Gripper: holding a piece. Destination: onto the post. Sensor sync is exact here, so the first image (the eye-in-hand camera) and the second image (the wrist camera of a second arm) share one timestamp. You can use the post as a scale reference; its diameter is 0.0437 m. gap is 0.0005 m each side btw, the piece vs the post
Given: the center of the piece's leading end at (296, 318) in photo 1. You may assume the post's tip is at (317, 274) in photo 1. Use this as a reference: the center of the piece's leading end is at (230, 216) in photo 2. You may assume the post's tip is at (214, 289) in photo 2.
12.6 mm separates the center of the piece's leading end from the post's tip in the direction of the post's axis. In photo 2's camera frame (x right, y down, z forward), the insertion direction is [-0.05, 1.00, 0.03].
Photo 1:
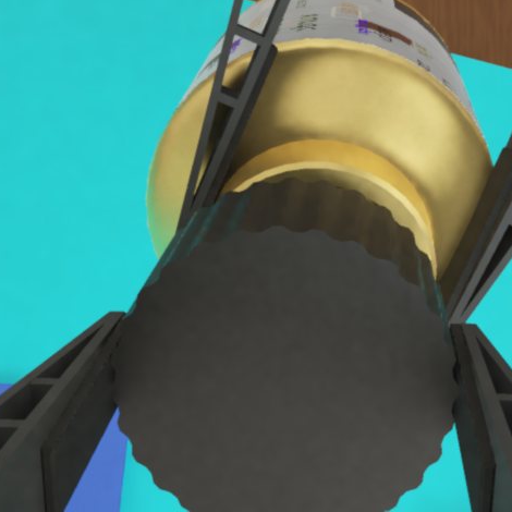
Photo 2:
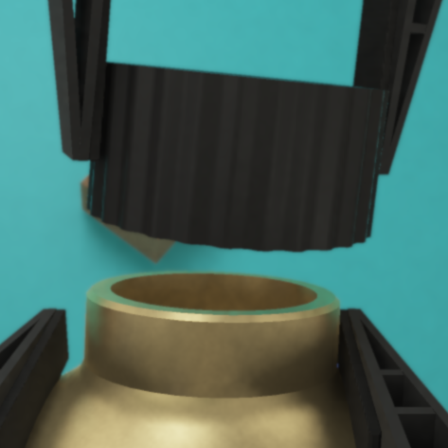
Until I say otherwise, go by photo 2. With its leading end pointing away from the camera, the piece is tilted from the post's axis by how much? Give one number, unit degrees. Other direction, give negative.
6
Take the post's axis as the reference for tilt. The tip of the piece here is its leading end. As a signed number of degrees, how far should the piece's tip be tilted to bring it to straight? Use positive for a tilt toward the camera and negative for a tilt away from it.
+6°
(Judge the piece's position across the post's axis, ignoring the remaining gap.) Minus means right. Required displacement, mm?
2.1 mm
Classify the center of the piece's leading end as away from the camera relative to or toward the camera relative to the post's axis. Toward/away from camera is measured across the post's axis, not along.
away
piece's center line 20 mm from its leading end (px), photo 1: (286, 375)
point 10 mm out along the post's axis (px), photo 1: (314, 302)
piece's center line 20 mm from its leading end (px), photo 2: (241, 103)
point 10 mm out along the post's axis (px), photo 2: (217, 232)
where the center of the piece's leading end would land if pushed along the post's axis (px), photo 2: (226, 287)
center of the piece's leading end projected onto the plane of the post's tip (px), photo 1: (300, 282)
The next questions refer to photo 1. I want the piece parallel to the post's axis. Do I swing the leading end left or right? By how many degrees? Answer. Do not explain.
left, 1 degree
